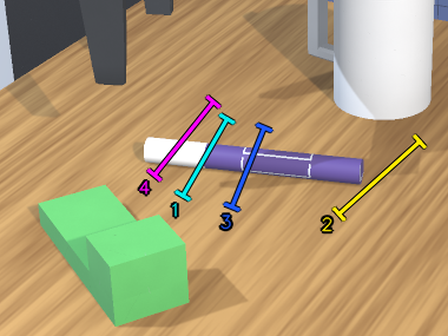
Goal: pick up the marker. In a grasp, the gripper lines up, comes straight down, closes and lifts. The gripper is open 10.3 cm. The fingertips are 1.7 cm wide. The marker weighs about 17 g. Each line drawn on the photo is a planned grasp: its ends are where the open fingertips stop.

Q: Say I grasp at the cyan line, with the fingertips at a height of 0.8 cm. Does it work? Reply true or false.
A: true
